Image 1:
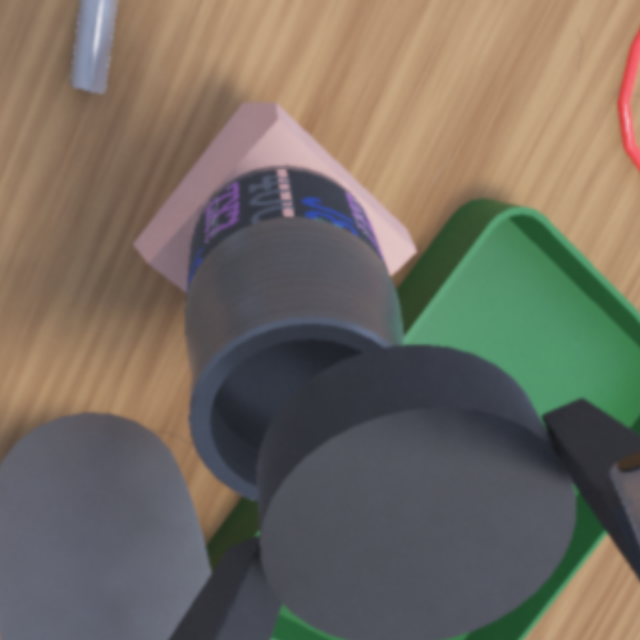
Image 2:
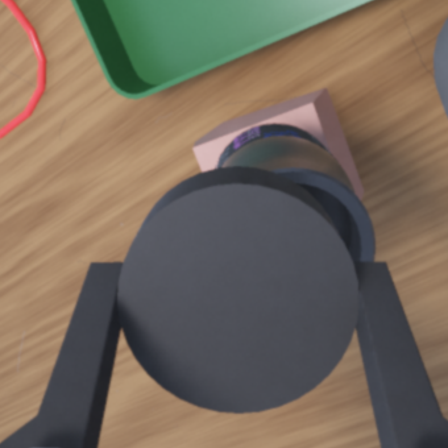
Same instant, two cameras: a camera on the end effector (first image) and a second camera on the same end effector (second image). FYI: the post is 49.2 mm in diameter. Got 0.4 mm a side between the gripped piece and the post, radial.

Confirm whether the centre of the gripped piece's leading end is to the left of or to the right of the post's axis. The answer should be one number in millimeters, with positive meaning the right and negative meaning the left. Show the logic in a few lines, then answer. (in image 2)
Leading end at [237, 269], post at [293, 249]
Gap along the axis ≈ 22.9 mm
Pushed straight on, it lands at [237, 240]
Its miss has a component of 53.7 px to the left
Scale that way ≈ 3.39 px/mm
Offset = 53.7 / 3.39 = 15.8 mm
=> -15.8
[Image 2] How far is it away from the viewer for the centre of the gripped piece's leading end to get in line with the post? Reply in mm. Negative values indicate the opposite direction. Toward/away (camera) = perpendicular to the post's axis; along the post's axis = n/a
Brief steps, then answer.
Image 2: leading end at [237, 269], post at [293, 249]
Image 1: leading end at [401, 468], post at [306, 422]
Let g be the gap along the axis, d the offset away from image 2's camera, and s the offset to the right in image 2
s ≈ -15.9 mm
In image 2 it looks 1.1 mm out along the axis: 0.35 g + 0.93 d + 0.12 s = 1.1
In image 1 it looks 11.0 mm out along the axis: 0.58 g - 0.72 d + 0.38 s = 11.0
Solving: g = 22.8 mm, d = -5.3 mm
=> 5.3
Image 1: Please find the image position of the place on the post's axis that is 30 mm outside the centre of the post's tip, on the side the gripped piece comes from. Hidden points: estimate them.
[319, 517]
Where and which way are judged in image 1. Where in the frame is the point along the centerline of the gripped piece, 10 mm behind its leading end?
[410, 503]
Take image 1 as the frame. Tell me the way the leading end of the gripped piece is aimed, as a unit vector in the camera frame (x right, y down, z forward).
[-0.13, -0.58, 0.80]
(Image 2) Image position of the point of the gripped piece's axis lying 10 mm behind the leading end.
[237, 285]
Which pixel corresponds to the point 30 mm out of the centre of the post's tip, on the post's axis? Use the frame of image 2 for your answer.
[304, 291]
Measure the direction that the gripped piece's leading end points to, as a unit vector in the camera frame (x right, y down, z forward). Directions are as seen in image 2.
[0.02, -0.14, 0.99]
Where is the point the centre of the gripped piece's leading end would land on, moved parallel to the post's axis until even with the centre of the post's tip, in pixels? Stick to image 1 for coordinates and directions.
[383, 401]
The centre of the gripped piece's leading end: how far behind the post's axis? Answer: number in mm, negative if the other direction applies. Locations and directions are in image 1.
-1.5
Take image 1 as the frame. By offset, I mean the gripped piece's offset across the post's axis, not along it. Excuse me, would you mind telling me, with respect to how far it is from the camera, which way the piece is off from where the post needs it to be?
Too near the camera
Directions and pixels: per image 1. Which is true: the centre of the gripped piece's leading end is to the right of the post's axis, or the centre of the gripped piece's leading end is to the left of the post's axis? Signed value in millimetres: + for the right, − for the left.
16.6
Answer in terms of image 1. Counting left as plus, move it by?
16.6 mm
